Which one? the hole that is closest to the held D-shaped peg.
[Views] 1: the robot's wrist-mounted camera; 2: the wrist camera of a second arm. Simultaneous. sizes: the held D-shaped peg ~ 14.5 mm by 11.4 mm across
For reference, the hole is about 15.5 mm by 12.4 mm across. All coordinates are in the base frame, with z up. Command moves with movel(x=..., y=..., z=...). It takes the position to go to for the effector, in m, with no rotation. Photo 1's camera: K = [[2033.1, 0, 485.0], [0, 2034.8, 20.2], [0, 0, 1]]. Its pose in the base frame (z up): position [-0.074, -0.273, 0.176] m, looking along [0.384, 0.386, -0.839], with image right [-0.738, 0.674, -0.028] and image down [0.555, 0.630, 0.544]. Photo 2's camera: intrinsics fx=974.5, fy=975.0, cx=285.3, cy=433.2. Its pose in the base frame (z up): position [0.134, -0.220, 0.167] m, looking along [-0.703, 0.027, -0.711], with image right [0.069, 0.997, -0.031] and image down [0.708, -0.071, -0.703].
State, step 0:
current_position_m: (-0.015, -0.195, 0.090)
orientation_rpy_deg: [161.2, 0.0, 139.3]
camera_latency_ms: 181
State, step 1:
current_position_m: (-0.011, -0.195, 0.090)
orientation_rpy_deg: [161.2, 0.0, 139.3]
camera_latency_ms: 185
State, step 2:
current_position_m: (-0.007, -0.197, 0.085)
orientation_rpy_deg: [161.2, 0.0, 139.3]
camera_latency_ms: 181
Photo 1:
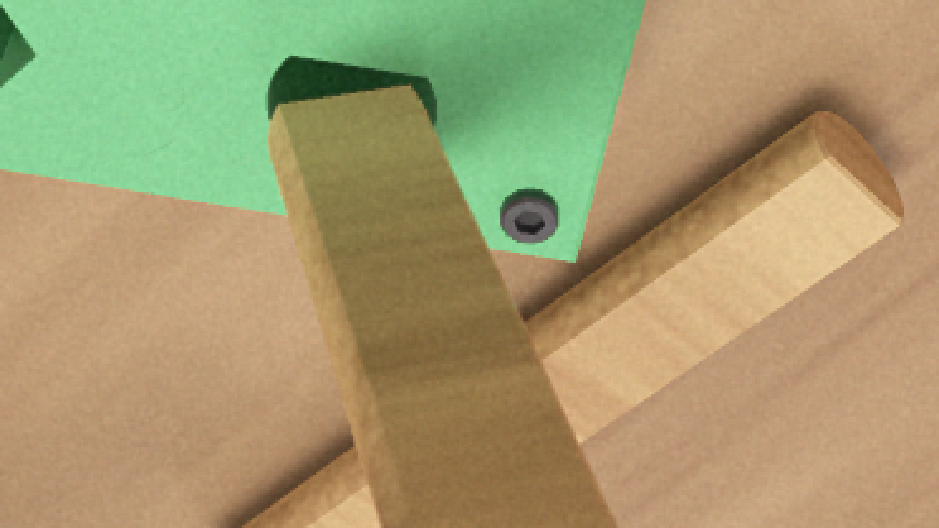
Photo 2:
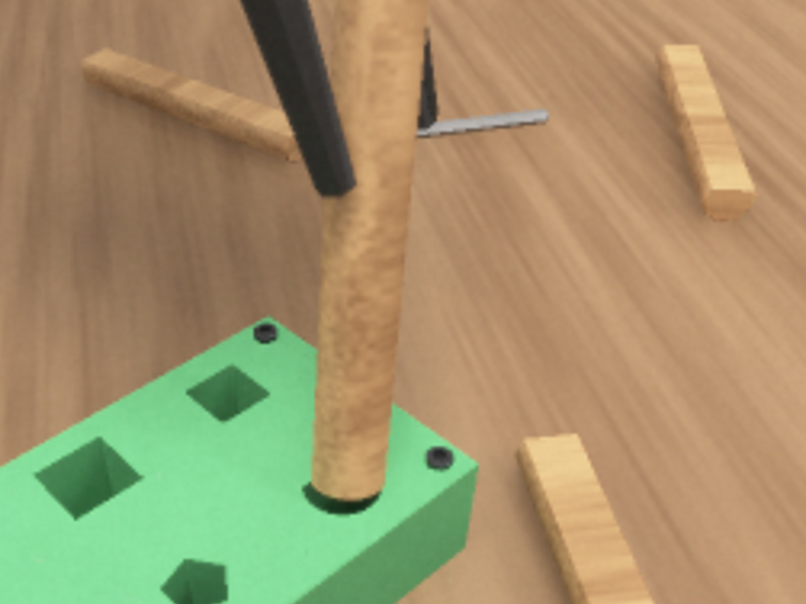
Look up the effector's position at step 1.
(-0.011, -0.195, 0.090)

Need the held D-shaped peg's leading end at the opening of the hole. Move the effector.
movel(x=-0.008, y=-0.198, z=0.083)
